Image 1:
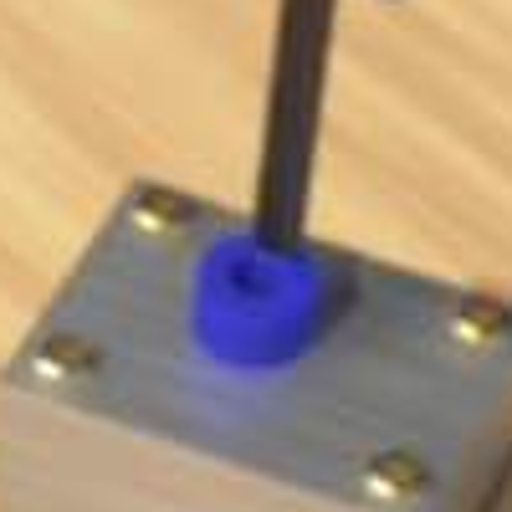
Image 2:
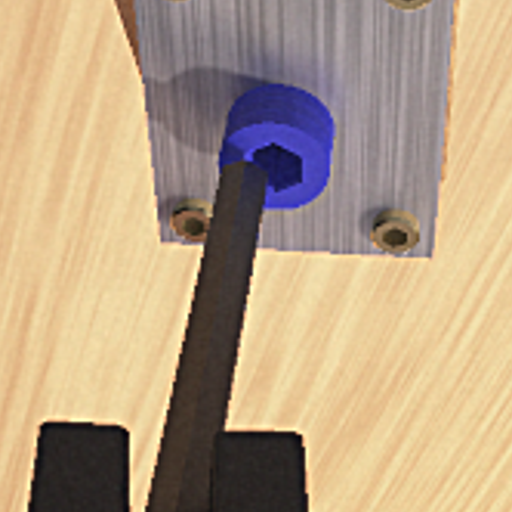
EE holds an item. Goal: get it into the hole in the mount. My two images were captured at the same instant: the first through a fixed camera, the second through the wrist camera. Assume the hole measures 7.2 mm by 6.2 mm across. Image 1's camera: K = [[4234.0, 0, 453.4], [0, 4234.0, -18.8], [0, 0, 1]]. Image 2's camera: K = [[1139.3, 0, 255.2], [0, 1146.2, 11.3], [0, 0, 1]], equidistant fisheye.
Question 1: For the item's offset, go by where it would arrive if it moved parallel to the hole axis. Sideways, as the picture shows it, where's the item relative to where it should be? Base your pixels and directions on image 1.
Too far right
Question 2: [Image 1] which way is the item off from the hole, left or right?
right
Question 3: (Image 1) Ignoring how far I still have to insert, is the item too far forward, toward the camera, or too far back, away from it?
It's too far back.
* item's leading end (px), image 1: x=275, y=240
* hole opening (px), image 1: x=259, y=274
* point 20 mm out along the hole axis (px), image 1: x=279, y=135
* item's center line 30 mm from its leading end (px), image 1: x=304, y=27
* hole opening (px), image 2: x=273, y=168
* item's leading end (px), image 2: x=244, y=177
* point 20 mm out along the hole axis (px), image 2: x=253, y=285
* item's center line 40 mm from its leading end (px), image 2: x=190, y=448
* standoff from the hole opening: 3 mm
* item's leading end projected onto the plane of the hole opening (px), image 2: x=247, y=164
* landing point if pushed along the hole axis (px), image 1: x=273, y=257
